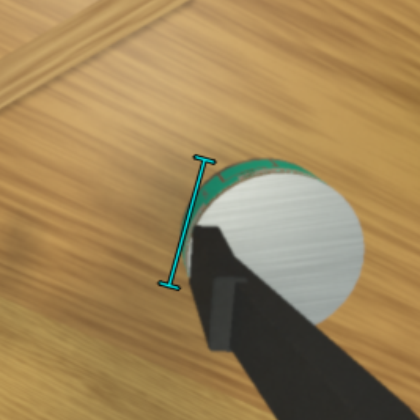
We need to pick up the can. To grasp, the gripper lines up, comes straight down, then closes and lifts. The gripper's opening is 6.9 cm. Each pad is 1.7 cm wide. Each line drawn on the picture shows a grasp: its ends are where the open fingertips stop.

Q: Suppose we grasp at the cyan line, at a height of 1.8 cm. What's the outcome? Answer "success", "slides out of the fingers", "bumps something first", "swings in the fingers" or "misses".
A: slides out of the fingers
